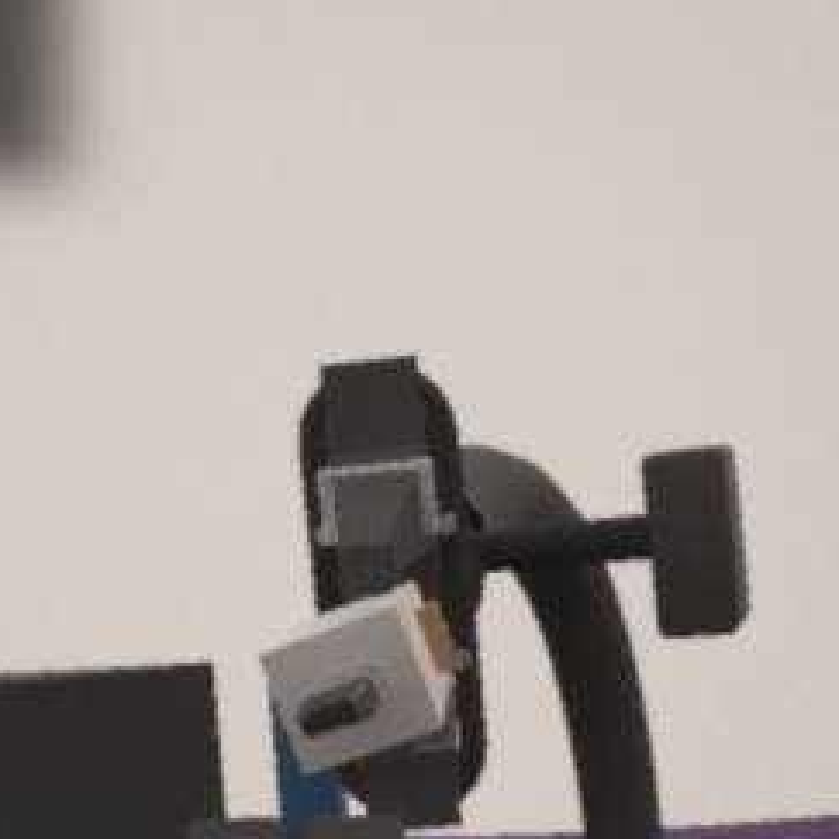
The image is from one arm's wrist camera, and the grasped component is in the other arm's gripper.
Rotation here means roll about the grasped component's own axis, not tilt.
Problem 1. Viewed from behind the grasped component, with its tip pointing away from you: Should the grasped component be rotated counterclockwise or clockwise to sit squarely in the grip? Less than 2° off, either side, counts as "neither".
Counterclockwise
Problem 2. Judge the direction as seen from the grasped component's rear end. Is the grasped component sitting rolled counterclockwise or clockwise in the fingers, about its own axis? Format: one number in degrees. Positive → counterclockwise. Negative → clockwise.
-15
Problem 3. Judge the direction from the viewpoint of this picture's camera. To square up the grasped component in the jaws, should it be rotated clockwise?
Yes
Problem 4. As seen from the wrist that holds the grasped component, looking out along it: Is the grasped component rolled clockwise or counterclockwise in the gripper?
Clockwise
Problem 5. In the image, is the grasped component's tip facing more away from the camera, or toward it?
Toward
